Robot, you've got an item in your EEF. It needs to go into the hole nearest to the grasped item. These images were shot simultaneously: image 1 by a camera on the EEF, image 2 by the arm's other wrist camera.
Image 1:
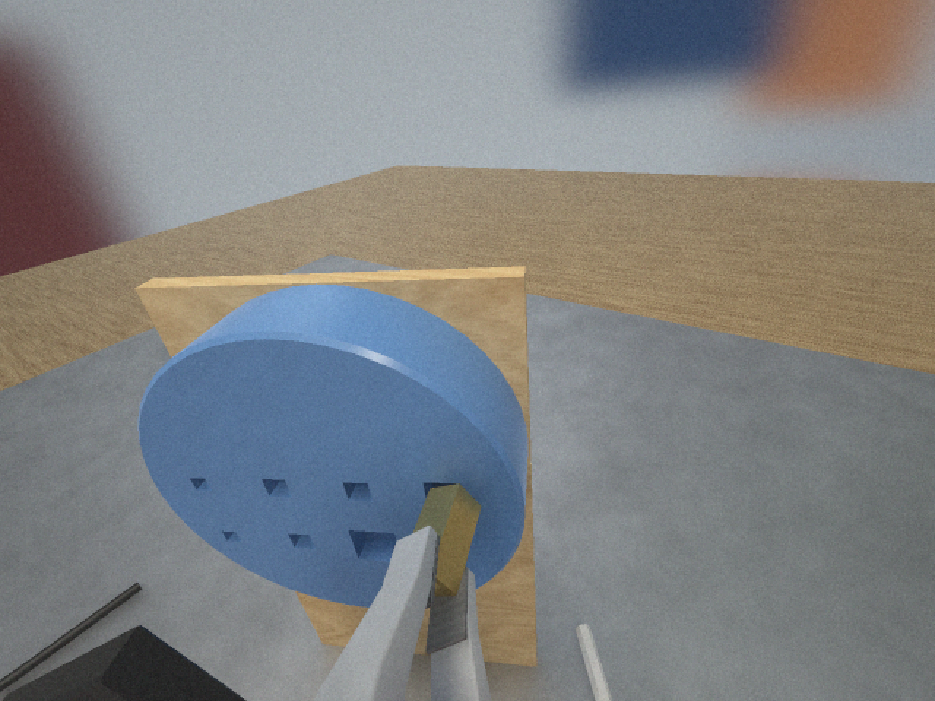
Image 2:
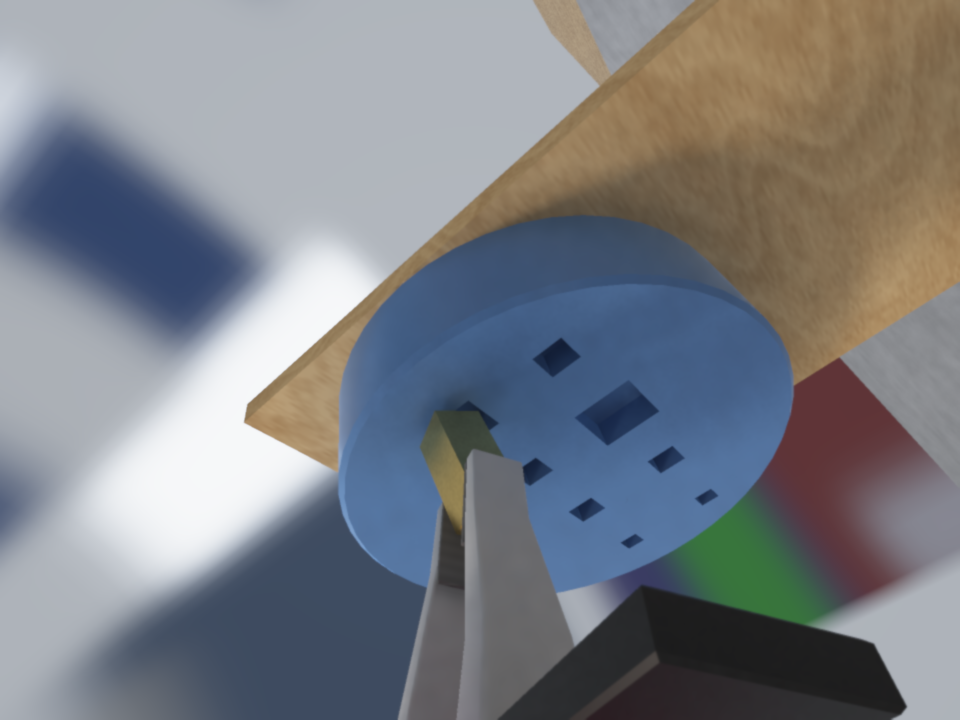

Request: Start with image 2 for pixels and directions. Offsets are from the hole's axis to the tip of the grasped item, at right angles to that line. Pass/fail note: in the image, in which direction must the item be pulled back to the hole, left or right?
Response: Right
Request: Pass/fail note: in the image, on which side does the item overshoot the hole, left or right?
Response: Left
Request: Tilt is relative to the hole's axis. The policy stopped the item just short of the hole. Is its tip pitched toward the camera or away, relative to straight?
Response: Its tip is pitched toward the camera.
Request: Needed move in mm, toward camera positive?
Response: -2.6 mm
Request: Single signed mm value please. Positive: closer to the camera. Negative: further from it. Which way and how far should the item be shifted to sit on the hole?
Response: -2.6
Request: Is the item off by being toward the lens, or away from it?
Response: Toward the lens, 2.6 mm.
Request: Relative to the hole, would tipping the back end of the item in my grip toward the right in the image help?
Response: No
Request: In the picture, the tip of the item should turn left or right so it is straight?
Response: right
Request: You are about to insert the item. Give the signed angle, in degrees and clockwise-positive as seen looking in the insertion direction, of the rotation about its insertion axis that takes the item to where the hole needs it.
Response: +28°
